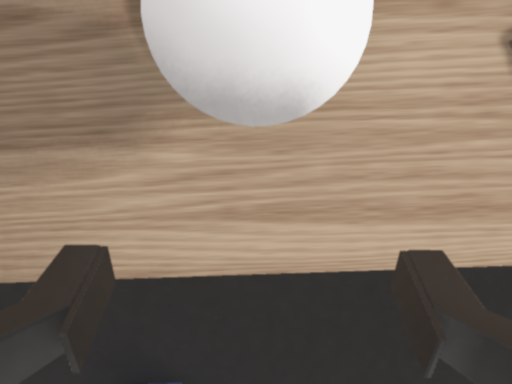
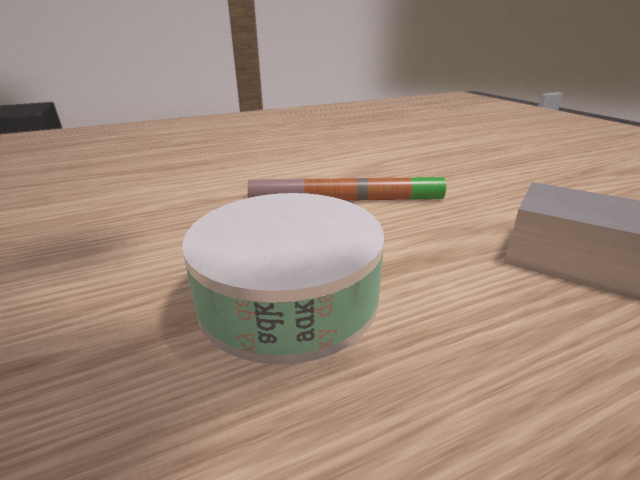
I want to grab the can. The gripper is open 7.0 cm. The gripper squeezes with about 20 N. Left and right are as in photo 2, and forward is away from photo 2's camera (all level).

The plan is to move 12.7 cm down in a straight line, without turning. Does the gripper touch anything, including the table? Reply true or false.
true
